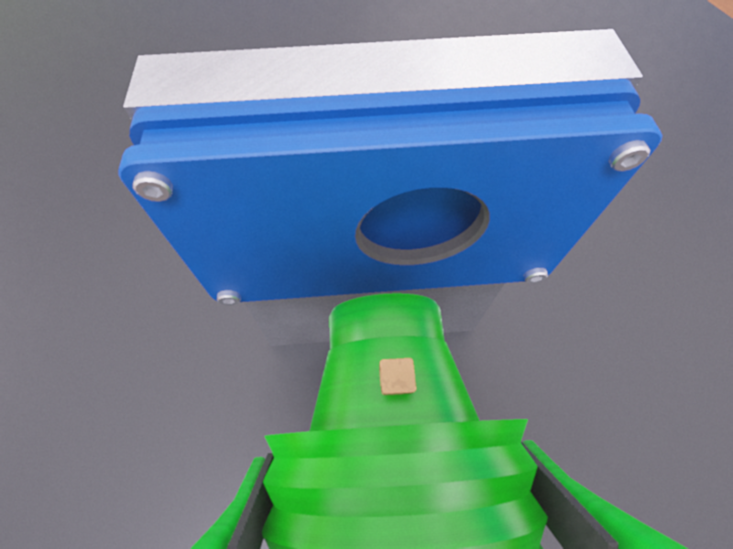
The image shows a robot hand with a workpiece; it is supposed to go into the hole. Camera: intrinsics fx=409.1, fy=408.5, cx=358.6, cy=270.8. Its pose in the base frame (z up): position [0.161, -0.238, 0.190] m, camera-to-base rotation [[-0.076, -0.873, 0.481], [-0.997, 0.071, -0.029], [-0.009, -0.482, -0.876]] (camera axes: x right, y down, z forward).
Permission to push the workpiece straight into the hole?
No. Tilt the workpiece's tail end 2.1 degrees to the right and 6.5 degrees toward the viewer, pivoting on its leading end. Move the workpiece 12 mm to the right and 16 mm toward the viewer. Then slide it straight in.
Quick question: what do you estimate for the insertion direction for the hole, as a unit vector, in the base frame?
[1.00, 0.00, 0.00]
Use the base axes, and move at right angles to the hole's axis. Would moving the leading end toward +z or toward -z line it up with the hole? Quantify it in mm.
+z, 17 mm
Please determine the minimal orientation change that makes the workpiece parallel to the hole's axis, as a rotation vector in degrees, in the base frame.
[0, 7, 1]
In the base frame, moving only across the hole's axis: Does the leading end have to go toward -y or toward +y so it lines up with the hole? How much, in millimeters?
-y, 9 mm
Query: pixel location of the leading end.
(384, 310)
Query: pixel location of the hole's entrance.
(421, 231)
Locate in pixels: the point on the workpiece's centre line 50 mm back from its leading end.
(403, 539)
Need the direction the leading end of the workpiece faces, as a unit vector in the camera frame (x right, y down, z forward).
[-0.06, -0.92, 0.38]
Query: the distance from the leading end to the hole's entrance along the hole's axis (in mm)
12 mm
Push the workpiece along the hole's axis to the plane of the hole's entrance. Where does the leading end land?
(379, 270)
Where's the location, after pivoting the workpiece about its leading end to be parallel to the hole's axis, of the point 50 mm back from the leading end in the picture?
(410, 544)
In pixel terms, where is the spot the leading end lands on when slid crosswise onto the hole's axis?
(429, 275)
